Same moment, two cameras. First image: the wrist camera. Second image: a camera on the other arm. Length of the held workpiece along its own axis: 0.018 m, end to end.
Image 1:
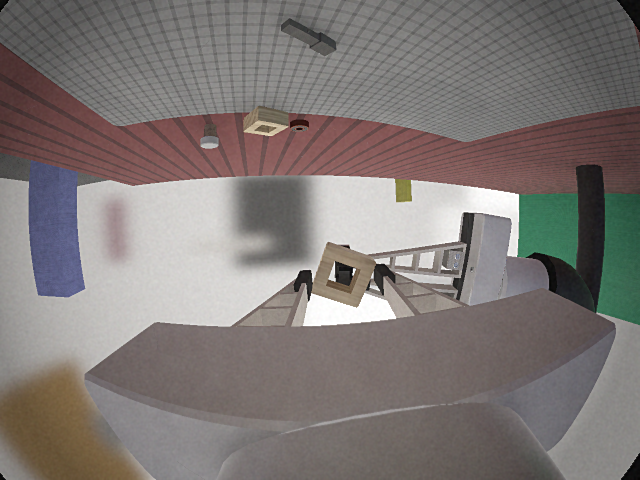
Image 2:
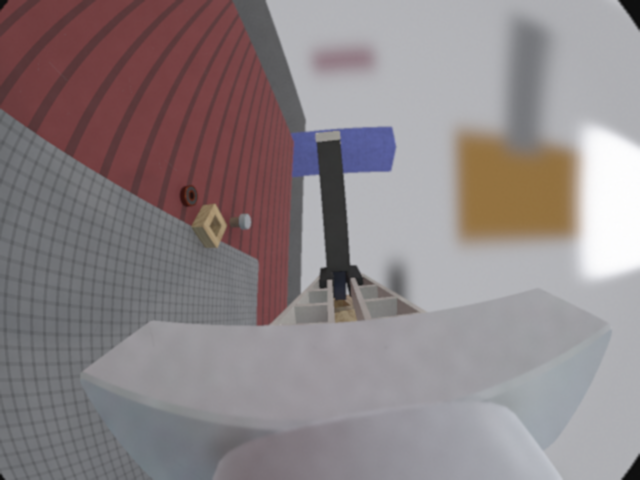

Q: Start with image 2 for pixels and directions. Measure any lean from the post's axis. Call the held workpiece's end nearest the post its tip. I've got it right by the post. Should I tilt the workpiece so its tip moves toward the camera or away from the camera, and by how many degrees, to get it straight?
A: Tip toward the camera, 3°
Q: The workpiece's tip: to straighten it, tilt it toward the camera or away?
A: Toward, by 3°.
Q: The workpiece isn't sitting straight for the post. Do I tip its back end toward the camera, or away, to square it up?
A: Away
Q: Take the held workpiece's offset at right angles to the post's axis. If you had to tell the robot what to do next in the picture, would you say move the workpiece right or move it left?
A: I'd say move it right.
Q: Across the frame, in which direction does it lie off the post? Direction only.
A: left
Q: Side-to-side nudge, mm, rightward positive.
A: 5 mm
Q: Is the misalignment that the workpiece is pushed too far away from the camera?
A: Yes
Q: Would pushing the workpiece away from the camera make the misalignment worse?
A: Yes
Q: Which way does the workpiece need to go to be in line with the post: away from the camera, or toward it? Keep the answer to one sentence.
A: It needs to go toward the camera.
